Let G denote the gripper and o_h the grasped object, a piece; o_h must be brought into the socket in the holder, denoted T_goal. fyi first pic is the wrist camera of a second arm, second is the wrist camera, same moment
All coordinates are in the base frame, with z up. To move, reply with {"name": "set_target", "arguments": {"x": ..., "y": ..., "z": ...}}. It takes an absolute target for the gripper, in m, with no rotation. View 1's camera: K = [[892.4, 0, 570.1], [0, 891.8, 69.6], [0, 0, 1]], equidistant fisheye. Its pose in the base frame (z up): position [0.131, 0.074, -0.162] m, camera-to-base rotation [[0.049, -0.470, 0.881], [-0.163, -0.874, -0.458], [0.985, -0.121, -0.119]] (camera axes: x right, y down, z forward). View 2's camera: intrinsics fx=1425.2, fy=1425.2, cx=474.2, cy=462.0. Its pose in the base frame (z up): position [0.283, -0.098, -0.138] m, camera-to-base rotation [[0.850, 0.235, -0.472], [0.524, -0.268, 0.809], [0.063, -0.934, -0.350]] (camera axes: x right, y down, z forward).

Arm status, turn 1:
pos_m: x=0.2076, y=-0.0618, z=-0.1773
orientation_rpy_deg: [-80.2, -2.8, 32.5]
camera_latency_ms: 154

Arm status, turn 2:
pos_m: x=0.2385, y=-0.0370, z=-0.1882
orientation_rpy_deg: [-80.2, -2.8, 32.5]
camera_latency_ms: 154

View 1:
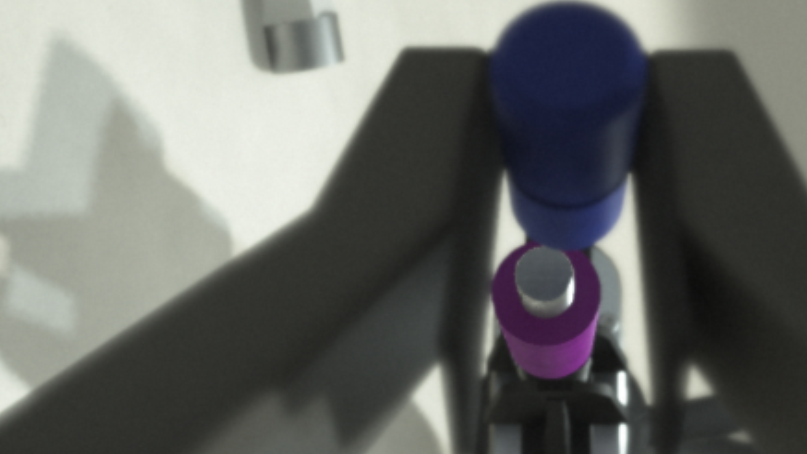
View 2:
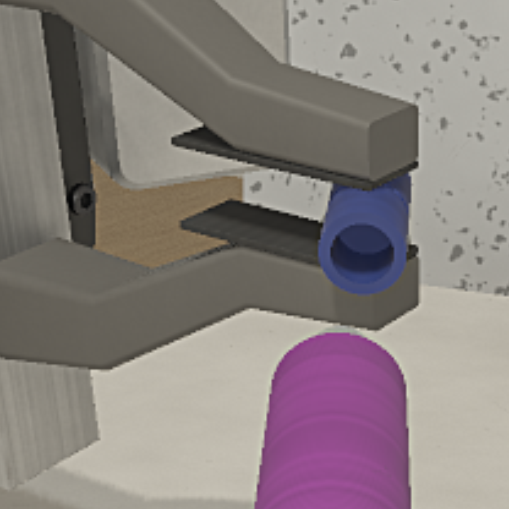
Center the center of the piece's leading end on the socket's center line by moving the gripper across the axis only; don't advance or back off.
{"name": "set_target", "arguments": {"x": 0.2395, "y": -0.0368, "z": -0.1858}}
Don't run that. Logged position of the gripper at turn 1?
x=0.2076, y=-0.0618, z=-0.1773
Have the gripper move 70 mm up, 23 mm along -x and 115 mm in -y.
{"name": "set_target", "arguments": {"x": 0.2155, "y": -0.1520, "z": -0.1182}}
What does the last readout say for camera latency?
154 ms
